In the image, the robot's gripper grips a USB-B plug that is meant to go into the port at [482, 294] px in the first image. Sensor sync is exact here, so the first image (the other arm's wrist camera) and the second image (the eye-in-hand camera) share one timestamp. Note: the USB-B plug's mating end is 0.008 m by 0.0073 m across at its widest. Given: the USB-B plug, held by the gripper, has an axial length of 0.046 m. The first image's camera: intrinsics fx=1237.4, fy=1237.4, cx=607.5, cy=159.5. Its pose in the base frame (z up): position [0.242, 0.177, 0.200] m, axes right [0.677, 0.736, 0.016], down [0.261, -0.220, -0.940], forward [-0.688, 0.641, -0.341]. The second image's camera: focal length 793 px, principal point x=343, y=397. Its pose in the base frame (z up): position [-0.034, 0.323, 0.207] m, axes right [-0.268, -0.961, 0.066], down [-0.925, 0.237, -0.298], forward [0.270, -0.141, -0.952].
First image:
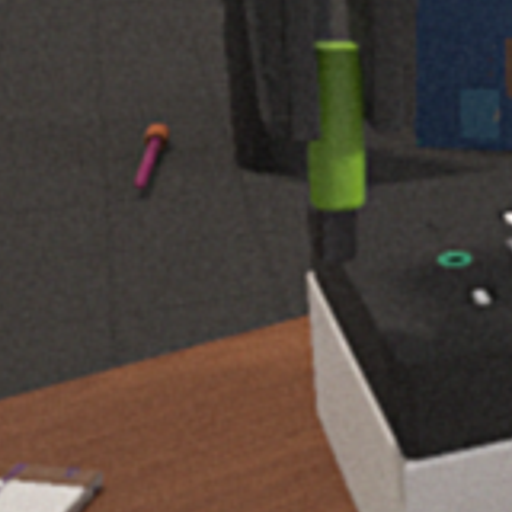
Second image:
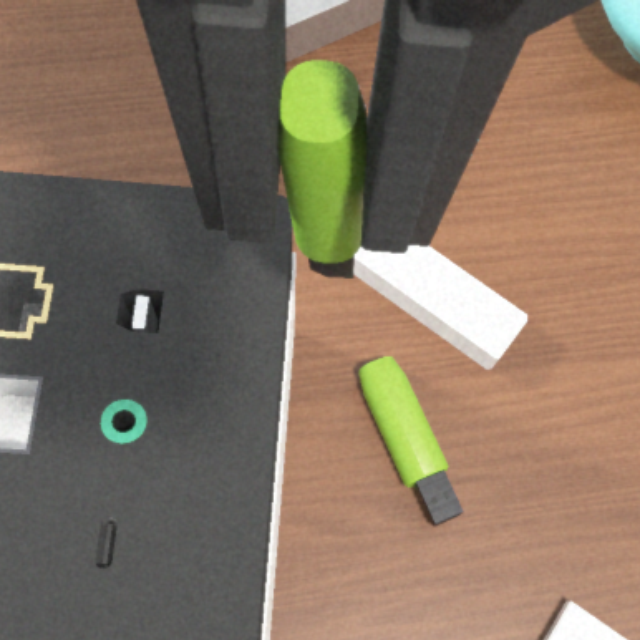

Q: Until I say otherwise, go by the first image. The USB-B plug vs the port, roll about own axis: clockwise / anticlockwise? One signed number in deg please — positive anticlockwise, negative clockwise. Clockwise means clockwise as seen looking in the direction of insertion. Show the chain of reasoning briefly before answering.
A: Across its leading end, its midline runs from x=319, y=258 to x=353, y=255
Matched to the port, that would run from x=319, y=258 to x=353, y=255
So it's rolled about 0°
Answer: 0
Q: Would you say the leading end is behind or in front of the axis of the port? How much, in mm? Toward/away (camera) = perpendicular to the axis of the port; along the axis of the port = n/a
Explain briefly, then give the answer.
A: The first image: leading end at x=336, y=256, port at x=482, y=294
The second image: leading end at x=333, y=255, port at x=139, y=310
Let g be the gap along the axis, d the offset away from the first image's camera, and s the offset to the right in the first image
s ≈ -31.9 mm
In the first image it looks 9.0 mm out along the axis: 0.9 g + 0.44 d + 0.03 s = 9.0
In the second image it looks -3.3 mm out along the axis: 0.43 g - 0.66 d + 0.62 s = -3.3
Solving: g = 17.6 mm, d = -13.5 mm
Answer: In front, 13.5 mm
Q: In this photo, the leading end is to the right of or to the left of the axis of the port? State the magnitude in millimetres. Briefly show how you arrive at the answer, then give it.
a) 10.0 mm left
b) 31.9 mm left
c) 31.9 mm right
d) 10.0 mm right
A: Leading end at x=336, y=256, port at x=482, y=294
Gap along the axis ≈ 17.6 mm
Pushed straight in, it lands at x=341, y=329
Its miss has a component of 142.1 px to the left
Scale that way ≈ 4.46 px/mm
Offset = 142.1 / 4.46 = 31.9 mm
Answer: b
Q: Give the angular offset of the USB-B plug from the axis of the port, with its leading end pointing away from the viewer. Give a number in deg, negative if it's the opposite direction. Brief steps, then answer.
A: If it were straight, the USB-B plug would be seen about 66° from end-on
It's seen about 73° from end-on
Its top leans 73 - 66 = 7° away from the viewer, so its leading end points toward the viewer
Answer: -7
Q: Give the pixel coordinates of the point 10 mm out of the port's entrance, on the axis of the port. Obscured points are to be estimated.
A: x=481, y=255
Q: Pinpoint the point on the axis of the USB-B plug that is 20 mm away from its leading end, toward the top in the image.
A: x=336, y=166
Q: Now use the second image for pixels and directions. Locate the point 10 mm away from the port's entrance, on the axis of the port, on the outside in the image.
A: x=129, y=286
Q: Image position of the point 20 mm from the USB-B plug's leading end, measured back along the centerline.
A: x=328, y=202
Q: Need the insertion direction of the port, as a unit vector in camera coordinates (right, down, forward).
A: [-0.07, 0.30, 0.95]
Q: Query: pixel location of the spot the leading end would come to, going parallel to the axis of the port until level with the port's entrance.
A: x=328, y=299
